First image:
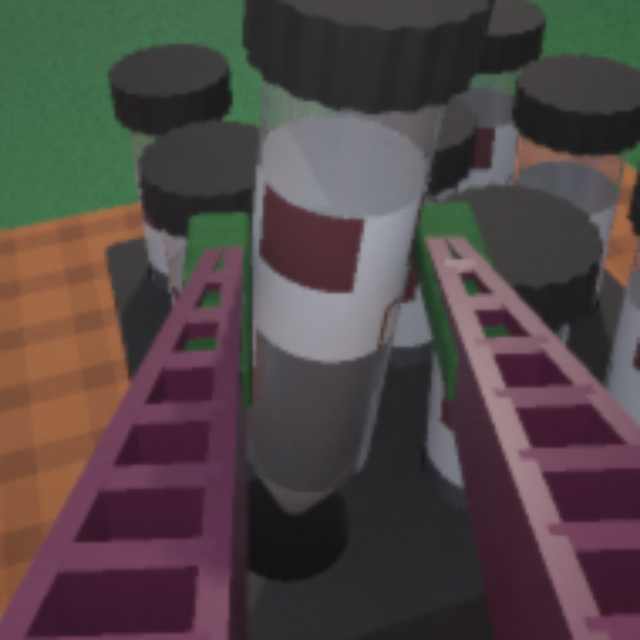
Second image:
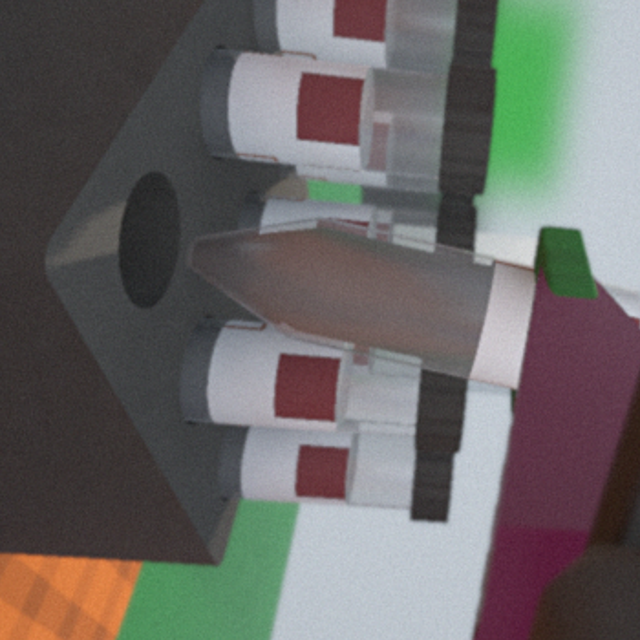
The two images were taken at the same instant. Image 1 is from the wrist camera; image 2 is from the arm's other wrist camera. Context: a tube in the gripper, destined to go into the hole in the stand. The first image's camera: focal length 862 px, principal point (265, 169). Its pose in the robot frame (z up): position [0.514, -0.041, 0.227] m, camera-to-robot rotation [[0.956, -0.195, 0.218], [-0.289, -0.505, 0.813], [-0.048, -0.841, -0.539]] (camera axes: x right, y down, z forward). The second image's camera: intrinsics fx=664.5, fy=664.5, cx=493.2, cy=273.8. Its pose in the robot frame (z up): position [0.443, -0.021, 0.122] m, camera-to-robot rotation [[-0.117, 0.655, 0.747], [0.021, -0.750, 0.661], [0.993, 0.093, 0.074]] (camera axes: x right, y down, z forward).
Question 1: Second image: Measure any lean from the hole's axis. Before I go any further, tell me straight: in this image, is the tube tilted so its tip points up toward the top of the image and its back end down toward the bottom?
Yes
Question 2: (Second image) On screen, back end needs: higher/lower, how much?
Higher, 8°
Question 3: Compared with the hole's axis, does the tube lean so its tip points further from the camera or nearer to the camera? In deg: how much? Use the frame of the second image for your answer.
0°
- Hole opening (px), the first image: (287, 522)
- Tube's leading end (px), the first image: (294, 500)
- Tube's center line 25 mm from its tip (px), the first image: (305, 425)
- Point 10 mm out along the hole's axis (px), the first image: (285, 492)
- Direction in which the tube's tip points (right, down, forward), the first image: [-0.06, 0.80, 0.60]
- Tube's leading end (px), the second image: (193, 252)
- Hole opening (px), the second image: (152, 240)
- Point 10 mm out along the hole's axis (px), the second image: (205, 245)
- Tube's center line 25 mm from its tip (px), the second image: (319, 280)
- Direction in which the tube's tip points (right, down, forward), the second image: [-0.97, -0.22, -0.07]
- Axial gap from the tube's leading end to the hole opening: 7.7 mm
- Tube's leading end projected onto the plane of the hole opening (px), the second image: (153, 248)
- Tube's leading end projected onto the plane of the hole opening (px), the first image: (295, 523)
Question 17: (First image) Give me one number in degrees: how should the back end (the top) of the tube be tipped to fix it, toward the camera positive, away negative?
-4°
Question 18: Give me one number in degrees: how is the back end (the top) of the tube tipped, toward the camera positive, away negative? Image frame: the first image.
+4°
